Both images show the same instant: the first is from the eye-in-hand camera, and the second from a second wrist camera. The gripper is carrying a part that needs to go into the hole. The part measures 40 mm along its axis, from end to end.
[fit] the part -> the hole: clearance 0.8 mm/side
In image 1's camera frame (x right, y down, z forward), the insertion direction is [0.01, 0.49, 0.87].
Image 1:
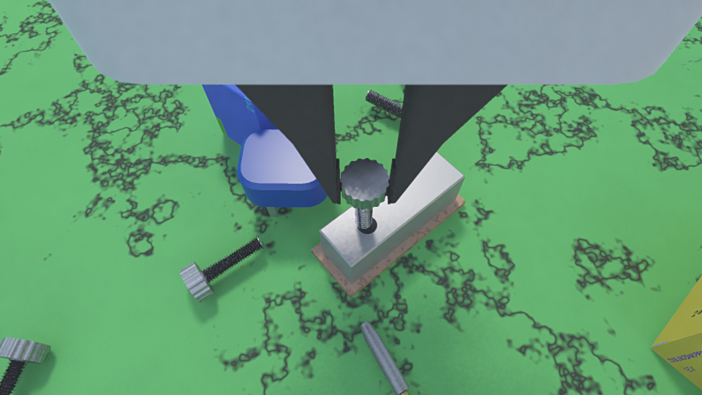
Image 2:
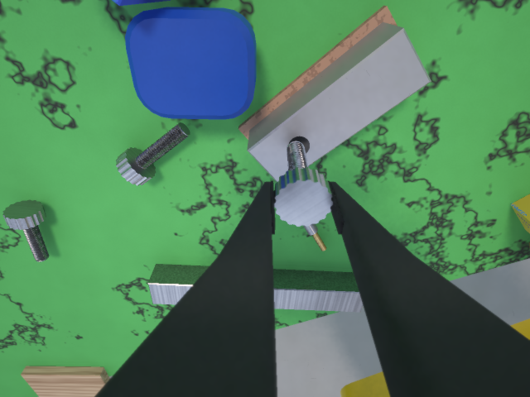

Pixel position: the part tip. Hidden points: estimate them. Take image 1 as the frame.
[363, 221]

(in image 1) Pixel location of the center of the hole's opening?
[367, 224]

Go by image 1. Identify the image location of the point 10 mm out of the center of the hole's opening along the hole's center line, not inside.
[367, 215]

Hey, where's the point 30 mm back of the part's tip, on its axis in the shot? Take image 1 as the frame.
[364, 190]

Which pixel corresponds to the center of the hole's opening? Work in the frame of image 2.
[299, 146]

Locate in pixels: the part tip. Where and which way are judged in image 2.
[295, 149]

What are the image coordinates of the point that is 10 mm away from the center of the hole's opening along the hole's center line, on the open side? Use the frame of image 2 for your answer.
[301, 156]

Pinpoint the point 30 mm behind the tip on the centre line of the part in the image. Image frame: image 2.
[301, 188]

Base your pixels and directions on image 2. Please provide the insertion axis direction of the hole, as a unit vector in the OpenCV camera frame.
[0.01, -0.56, 0.83]

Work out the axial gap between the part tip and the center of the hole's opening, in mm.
3 mm

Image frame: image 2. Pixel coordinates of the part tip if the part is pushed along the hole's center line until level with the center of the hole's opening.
[295, 145]

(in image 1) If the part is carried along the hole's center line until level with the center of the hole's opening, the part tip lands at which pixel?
[363, 224]

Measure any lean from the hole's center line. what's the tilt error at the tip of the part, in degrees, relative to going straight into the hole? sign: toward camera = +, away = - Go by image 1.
-2°

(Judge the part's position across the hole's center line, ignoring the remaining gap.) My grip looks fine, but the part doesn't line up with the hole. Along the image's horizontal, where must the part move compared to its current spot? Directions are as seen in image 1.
To the right of it.

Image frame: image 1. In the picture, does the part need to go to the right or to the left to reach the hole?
It needs to go to the right.

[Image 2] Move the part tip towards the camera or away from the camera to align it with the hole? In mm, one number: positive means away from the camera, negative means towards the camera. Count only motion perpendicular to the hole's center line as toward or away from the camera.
1
